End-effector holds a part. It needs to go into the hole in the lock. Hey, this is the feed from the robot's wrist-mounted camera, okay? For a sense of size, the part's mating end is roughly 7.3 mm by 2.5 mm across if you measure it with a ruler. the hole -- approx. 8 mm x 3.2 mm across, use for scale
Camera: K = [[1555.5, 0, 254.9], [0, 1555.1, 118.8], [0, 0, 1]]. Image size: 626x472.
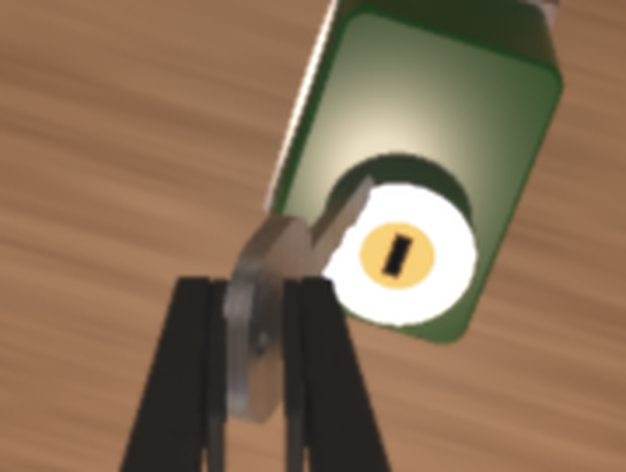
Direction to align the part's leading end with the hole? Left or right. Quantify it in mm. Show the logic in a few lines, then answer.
Tip at [365, 187], hole at [397, 255]
Gap along the axis ≈ 2.8 mm
Pushed straight in, it lands at [366, 180]
Its miss has a component of 33.4 px left
Scale that way ≈ 6.1 px/mm
Offset = 33.4 / 6.1 = 5.5 mm
=> right, 5.5 mm
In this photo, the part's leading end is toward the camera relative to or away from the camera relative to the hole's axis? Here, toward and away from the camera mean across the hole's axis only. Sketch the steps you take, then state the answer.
Tip at [365, 187], hole at [397, 255]
Gap along the axis ≈ 2.8 mm
Pushed straight in, it lands at [366, 180]
Its miss has a component of 74.4 px toward the camera
Scale that way ≈ 5.53 px/mm
Offset = 74.4 / 5.53 = 13.5 mm
=> toward
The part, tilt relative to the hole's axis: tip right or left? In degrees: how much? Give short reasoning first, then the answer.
Tip at [365, 187]
50 mm back along its center line: [258, 332]
If it were straight, that would be at [357, 340]
The difference has a component of 99.9 px left
At about 7.55 px/mm, that's 99.9 / 7.55 = 13.2 mm
Its tail end leans asin(13.2 / 50) = 15° that way, so its tip points right
=> right, 15°
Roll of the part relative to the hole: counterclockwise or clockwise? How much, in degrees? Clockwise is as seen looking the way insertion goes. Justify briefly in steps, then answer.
Across its tip, its midline runs from [358, 186] to [373, 188]
Matched to the hole, that would run from [358, 184] to [372, 190]
So it's rolled about 17° counterclockwise
=> counterclockwise, 17°
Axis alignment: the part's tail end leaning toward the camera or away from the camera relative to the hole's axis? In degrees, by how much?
away, 1°
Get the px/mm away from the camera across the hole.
5.4
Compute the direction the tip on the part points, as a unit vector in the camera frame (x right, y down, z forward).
[0.35, -0.35, 0.87]
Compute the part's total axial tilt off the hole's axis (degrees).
15°
